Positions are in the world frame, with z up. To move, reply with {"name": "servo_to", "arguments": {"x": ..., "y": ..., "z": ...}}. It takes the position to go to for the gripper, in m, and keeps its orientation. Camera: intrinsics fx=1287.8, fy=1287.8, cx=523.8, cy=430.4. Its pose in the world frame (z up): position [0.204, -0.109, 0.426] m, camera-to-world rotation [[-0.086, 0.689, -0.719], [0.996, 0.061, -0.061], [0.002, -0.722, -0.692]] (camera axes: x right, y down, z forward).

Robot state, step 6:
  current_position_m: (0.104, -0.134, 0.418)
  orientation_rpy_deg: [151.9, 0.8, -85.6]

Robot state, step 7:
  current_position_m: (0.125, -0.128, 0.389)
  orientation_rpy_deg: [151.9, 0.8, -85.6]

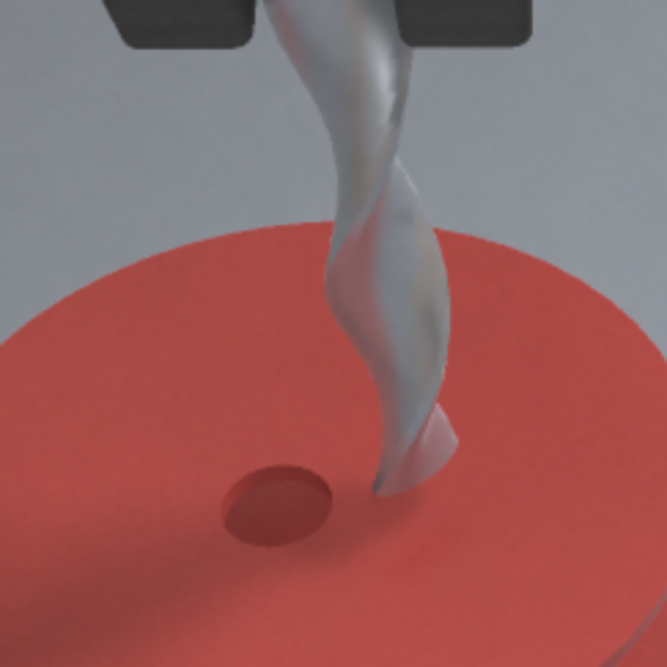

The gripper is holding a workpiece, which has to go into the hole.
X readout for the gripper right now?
0.125
